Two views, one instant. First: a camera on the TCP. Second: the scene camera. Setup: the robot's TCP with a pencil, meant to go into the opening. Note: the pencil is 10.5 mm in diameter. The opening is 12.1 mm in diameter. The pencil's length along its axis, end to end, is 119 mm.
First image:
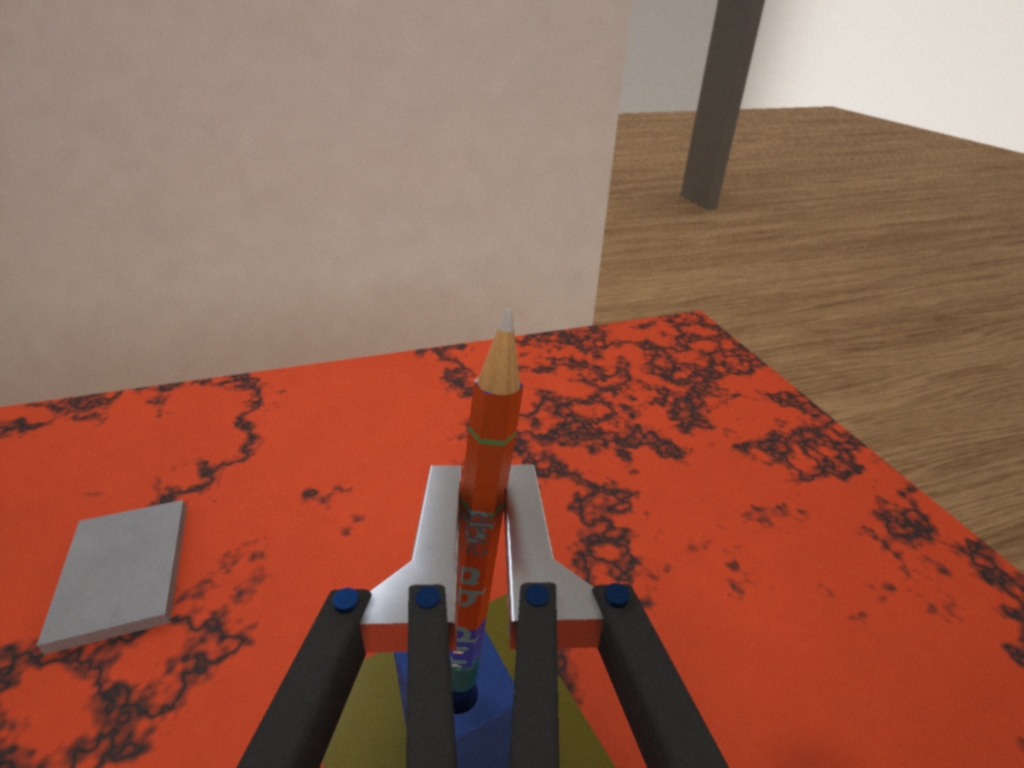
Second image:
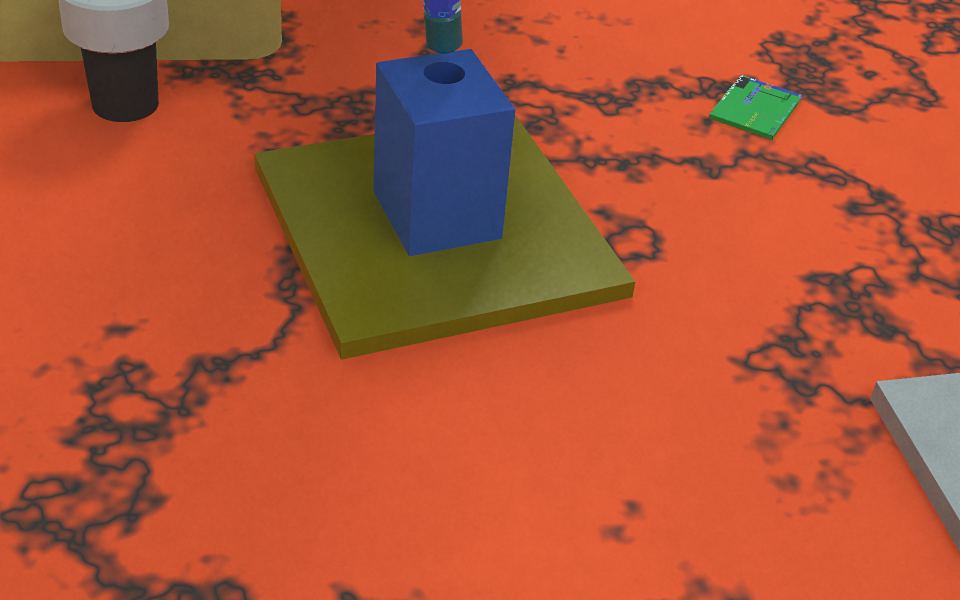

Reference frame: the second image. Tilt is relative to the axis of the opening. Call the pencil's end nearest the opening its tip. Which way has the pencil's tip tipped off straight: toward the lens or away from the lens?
Away from the lens, by 4°.
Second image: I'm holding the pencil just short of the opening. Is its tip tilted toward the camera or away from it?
Away from the camera.
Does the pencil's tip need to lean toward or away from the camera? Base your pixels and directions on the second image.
It needs to lean toward the camera.
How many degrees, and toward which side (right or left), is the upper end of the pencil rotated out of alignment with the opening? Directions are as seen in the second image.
6° to the left
